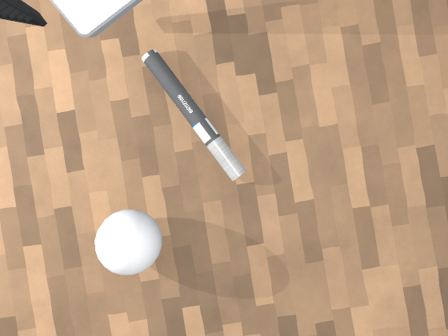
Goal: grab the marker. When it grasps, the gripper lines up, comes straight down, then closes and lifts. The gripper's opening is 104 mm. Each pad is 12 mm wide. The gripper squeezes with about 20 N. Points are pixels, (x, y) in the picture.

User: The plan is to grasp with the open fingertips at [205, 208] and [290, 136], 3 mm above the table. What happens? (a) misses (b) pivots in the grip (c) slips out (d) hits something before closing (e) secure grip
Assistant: e
